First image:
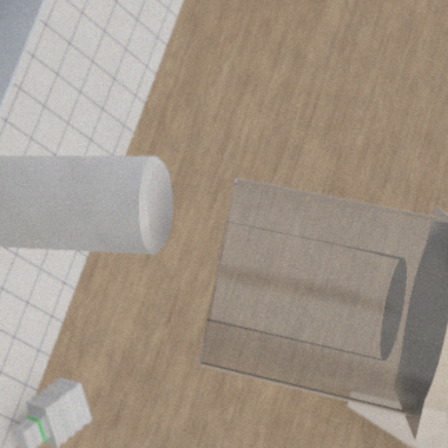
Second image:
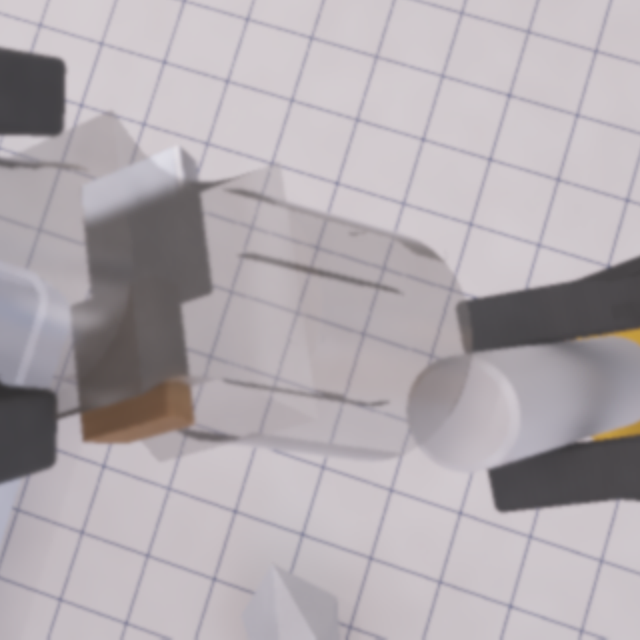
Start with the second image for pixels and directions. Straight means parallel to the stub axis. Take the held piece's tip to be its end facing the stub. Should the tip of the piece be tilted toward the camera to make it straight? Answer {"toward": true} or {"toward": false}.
{"toward": false}

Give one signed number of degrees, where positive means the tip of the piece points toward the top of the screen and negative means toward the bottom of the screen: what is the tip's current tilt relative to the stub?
-11

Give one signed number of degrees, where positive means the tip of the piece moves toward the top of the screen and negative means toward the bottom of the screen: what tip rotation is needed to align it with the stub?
11

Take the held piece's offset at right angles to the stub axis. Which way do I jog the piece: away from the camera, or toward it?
toward

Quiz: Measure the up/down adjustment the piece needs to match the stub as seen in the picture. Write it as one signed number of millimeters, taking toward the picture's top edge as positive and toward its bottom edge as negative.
-8.2 mm

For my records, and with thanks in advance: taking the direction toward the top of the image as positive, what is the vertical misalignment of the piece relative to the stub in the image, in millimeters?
+8.2 mm

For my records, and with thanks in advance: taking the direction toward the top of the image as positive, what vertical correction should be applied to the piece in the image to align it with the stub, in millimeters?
-8.2 mm
